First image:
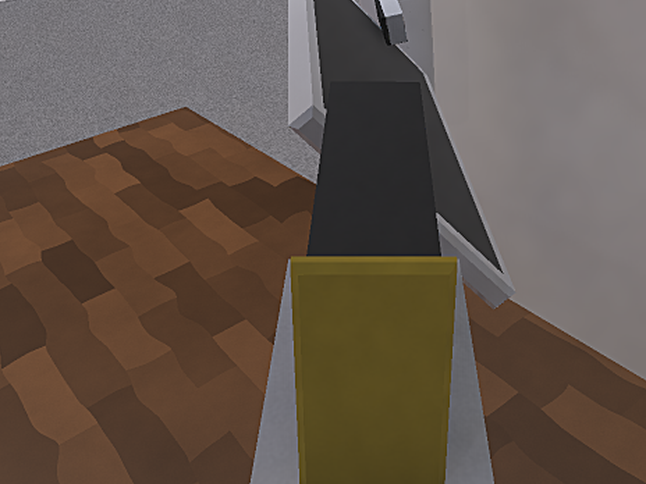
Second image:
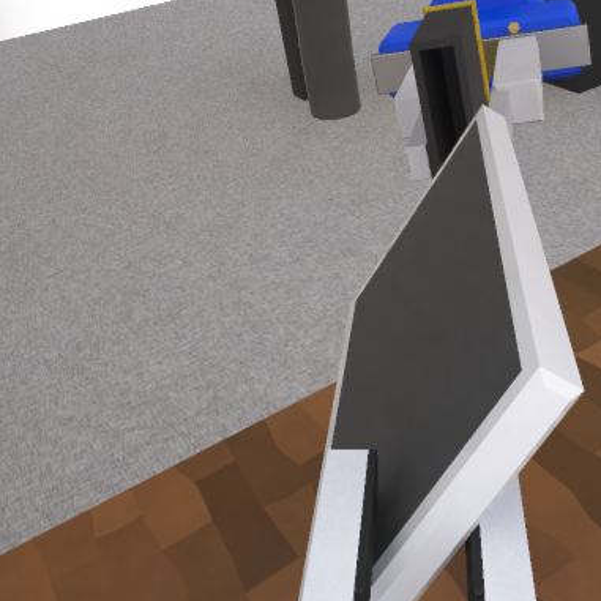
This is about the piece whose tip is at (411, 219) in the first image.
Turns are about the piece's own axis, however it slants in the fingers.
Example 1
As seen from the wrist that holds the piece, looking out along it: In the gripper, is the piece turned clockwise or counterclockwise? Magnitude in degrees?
30.7 degrees clockwise
